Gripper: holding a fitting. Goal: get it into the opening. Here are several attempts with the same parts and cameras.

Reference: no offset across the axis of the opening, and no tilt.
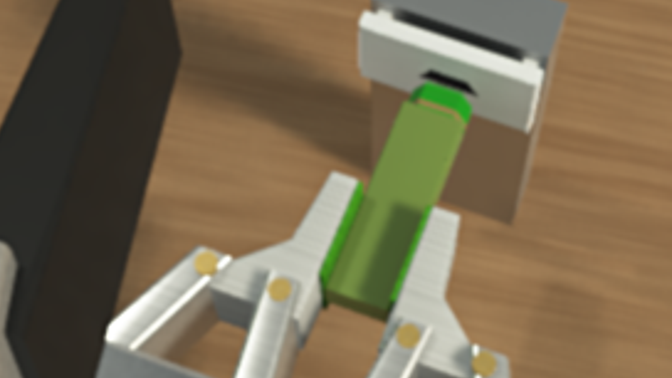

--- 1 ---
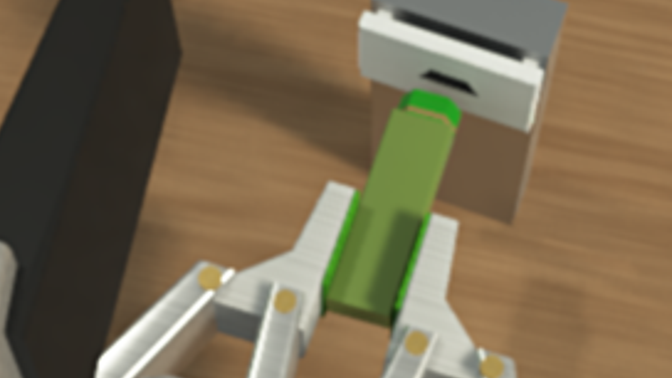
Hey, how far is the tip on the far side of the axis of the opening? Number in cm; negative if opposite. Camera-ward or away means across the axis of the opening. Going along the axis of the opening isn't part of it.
0.46
